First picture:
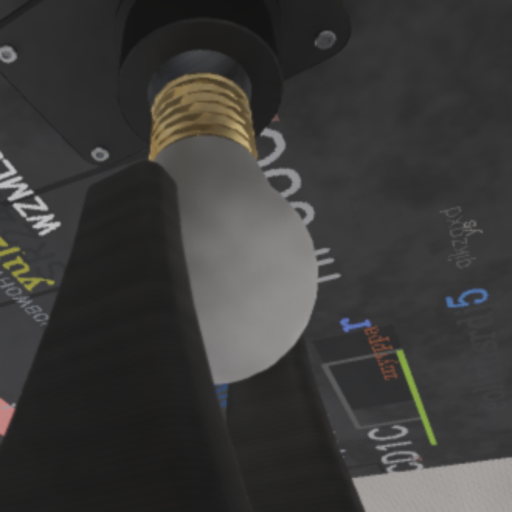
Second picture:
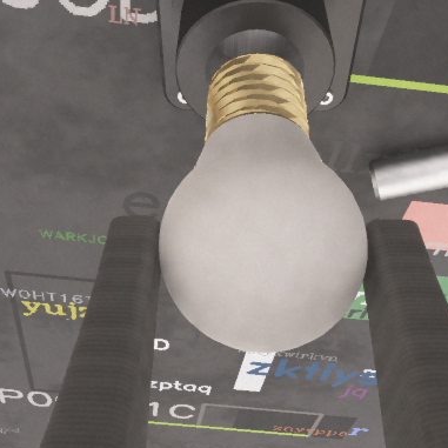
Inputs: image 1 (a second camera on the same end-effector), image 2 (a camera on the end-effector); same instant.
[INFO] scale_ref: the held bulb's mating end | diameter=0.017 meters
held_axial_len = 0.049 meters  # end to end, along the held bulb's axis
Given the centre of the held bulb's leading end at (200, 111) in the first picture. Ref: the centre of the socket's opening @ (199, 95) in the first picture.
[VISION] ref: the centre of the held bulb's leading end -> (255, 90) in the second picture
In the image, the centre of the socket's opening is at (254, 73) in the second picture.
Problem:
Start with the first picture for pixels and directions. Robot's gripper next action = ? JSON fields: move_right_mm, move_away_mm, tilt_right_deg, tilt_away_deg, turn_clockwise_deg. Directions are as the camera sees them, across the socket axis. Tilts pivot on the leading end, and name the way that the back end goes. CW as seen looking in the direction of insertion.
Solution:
{"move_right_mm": -0.1, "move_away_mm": 0.1, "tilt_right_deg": 0, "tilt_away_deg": 0, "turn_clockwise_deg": 0}
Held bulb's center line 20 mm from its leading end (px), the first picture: (204, 193)
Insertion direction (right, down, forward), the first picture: [0.04, -0.72, 0.69]
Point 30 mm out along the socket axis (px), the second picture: (259, 193)
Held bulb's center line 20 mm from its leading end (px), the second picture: (258, 169)
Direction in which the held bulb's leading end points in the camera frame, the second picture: [0.04, -0.72, 0.69]
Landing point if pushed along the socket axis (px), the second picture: (254, 74)
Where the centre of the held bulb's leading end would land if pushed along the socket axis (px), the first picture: (200, 95)
